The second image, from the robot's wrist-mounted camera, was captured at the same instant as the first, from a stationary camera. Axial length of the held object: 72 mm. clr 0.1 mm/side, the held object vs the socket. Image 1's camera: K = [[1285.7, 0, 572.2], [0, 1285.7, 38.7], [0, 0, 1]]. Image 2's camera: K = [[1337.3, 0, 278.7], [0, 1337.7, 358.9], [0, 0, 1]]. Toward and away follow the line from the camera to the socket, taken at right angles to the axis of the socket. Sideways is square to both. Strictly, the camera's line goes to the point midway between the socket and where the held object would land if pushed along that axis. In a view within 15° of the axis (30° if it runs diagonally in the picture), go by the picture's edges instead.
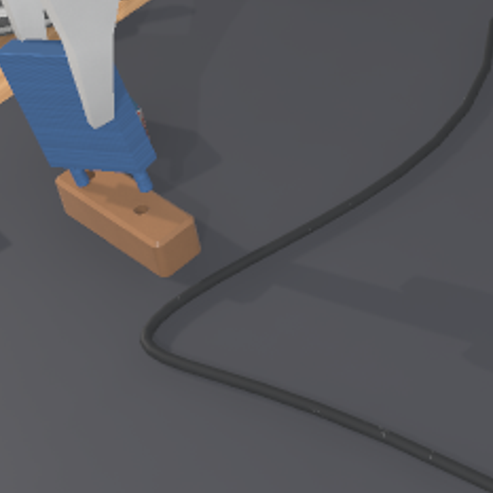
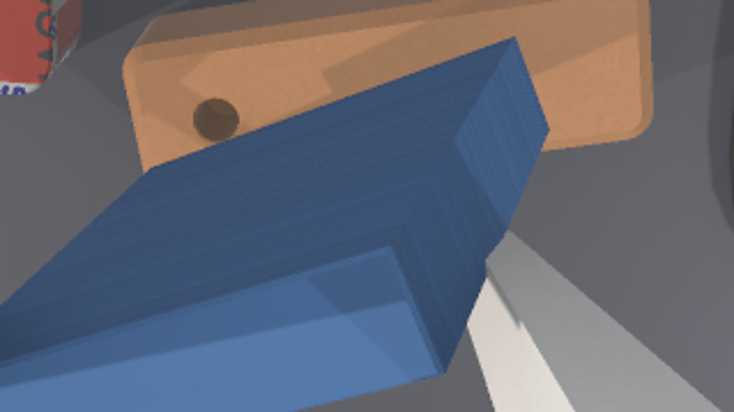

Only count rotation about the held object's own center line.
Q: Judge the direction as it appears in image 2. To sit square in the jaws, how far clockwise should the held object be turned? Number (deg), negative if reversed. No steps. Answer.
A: 25

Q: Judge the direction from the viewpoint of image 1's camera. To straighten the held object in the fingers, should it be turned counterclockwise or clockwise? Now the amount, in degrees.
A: 25° clockwise

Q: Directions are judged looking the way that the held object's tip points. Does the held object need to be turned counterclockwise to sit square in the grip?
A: No

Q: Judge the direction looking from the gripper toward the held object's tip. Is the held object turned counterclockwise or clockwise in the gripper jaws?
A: Counterclockwise
